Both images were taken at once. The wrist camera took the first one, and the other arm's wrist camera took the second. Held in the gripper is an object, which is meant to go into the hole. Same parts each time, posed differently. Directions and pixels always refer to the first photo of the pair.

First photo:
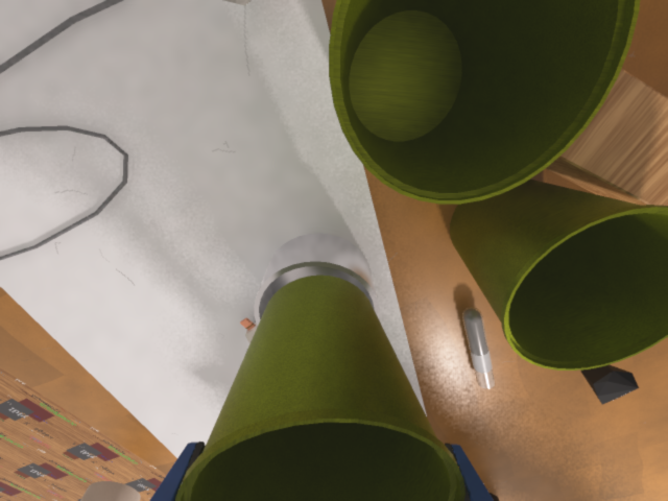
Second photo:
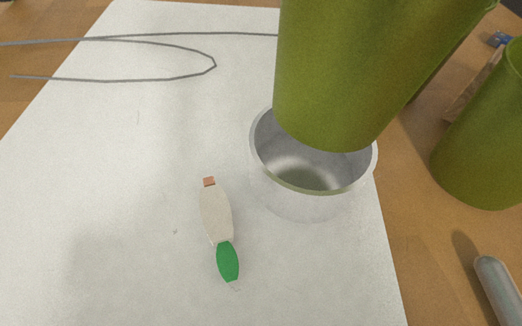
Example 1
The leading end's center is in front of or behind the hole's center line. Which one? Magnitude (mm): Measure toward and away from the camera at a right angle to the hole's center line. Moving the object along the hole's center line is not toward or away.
In front, 6.6 mm
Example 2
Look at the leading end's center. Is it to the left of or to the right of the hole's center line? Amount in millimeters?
Right, 1.5 mm
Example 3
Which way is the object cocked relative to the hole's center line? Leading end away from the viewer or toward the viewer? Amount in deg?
Away, 5 degrees

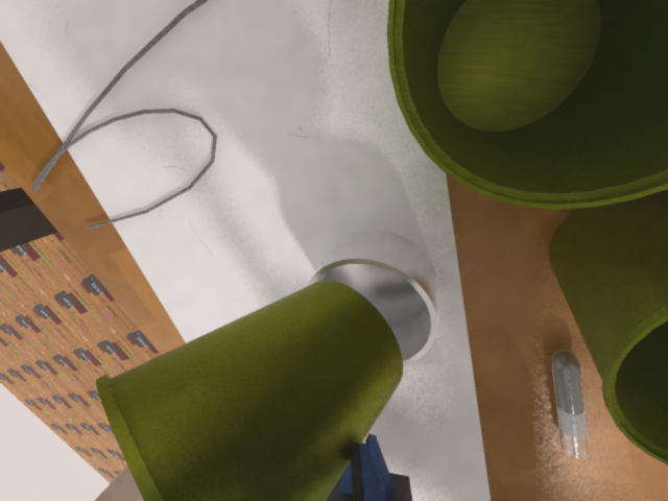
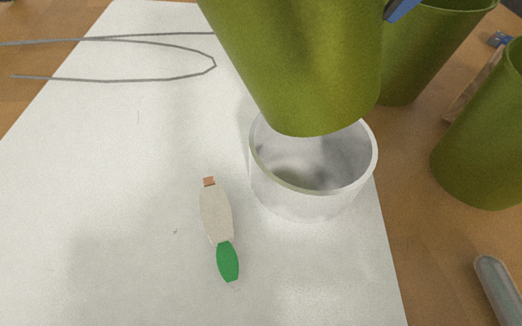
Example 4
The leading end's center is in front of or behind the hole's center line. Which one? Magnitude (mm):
In front, 5.4 mm
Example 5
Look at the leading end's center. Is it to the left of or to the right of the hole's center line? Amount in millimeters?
Left, 4.6 mm
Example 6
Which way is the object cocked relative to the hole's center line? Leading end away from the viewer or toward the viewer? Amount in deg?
Toward, 6 degrees

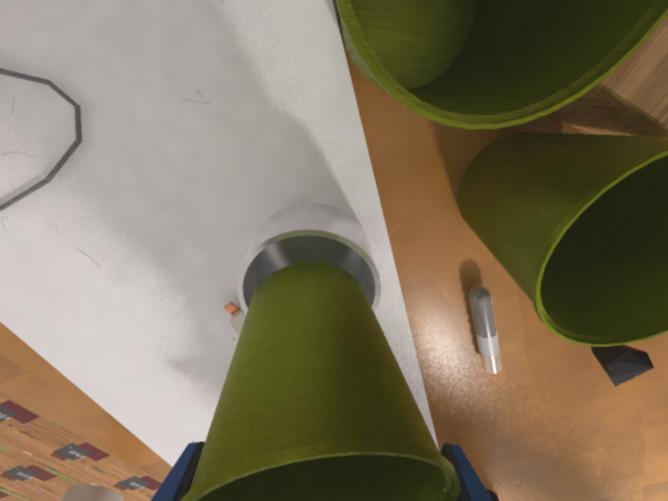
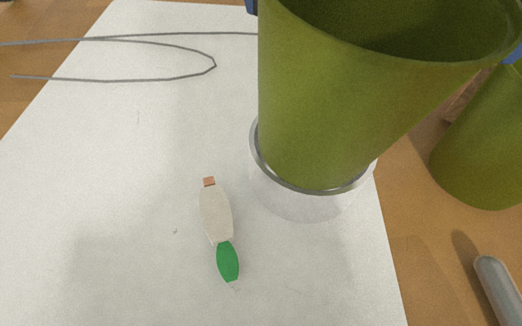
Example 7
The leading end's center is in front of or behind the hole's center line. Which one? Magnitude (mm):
Behind, 5.2 mm
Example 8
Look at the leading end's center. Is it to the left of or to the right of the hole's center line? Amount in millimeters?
Right, 0.3 mm
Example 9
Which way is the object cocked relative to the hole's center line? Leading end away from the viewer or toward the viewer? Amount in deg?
Toward, 3 degrees

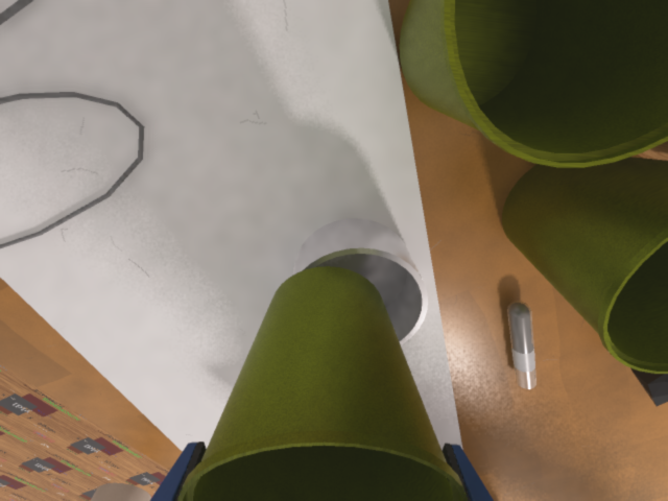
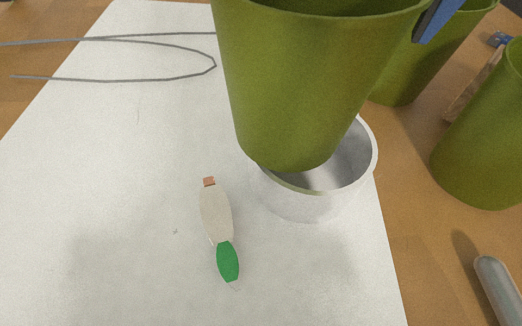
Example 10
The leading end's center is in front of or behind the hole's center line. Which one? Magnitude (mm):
Behind, 0.1 mm
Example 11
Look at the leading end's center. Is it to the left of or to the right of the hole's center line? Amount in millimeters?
Left, 13.4 mm
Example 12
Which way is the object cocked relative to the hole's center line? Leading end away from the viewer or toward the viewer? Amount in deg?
0 degrees
